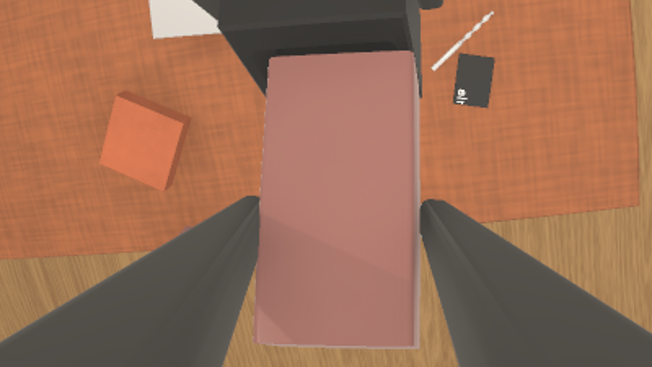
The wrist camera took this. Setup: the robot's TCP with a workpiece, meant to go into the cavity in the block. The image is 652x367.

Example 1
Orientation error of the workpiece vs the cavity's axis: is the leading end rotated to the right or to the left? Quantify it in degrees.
0 degrees
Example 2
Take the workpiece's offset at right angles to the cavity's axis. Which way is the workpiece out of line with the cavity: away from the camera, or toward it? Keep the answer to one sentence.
It is out of line toward the camera.
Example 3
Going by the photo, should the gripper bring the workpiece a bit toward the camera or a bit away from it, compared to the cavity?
A bit away from the camera, 4.1 mm.
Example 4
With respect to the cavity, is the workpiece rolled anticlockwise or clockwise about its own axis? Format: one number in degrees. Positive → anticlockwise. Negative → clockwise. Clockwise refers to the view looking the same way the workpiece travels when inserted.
-1
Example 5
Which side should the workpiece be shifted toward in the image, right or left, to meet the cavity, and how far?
Left, 4.5 mm
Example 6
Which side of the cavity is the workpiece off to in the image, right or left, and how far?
Right, 4.5 mm
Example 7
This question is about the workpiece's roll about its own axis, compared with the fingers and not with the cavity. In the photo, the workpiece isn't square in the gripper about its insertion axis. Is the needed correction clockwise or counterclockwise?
Clockwise
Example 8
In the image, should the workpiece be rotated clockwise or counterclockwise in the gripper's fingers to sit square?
clockwise
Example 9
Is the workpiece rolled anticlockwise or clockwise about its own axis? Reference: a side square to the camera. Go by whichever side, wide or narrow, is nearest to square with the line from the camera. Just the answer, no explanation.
Anticlockwise
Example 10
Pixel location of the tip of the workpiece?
(347, 74)
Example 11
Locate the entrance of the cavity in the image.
(330, 70)
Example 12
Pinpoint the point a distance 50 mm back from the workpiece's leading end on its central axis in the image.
(342, 270)
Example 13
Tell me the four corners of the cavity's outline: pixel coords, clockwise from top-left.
(246, 51), (394, 41), (406, 88), (275, 96)
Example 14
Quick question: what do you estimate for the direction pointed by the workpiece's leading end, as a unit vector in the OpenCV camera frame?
[0.02, -0.96, 0.29]
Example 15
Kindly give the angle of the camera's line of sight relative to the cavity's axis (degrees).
63 degrees
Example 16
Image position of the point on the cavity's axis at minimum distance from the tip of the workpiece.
(329, 81)
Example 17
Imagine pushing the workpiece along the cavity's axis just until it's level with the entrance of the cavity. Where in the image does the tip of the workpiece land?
(347, 64)
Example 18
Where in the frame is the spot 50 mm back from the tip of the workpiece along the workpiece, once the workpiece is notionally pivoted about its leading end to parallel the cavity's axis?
(342, 268)
